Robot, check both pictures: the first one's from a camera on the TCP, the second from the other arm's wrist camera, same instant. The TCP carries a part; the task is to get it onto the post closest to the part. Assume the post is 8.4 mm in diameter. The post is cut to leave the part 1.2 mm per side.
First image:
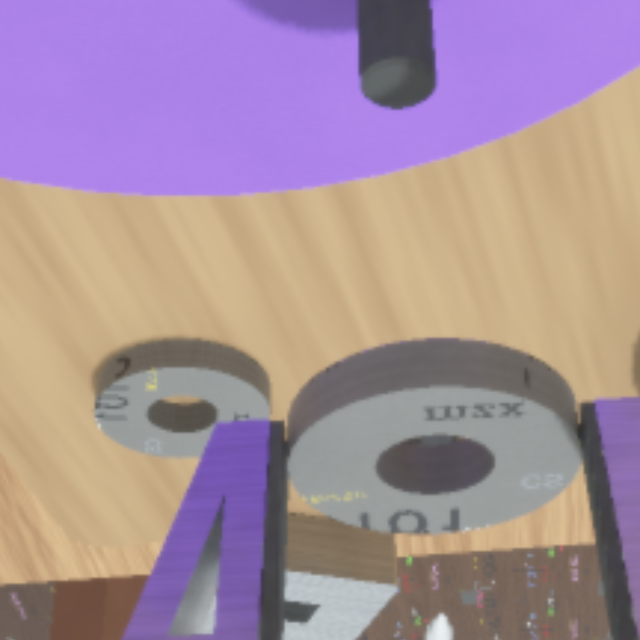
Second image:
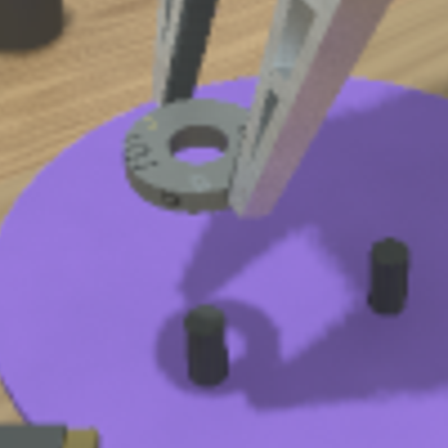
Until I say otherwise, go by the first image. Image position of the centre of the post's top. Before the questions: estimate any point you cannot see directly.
x=398, y=87

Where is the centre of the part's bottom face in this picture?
x=432, y=415

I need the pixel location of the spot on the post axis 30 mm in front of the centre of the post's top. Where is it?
x=411, y=320

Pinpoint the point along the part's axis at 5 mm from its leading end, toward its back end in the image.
x=435, y=464

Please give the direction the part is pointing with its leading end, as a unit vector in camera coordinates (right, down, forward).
[-0.04, -0.74, 0.67]

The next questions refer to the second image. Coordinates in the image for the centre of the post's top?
x=205, y=318

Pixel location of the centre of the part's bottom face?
x=199, y=165

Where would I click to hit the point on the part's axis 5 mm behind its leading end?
x=198, y=143

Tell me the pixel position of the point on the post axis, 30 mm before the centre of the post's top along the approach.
x=198, y=205

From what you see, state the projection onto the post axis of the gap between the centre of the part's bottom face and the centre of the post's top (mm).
40.7 mm

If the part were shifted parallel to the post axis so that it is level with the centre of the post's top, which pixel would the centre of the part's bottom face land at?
x=208, y=322

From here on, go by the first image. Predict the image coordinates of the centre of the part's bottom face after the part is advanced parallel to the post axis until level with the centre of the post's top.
x=412, y=86
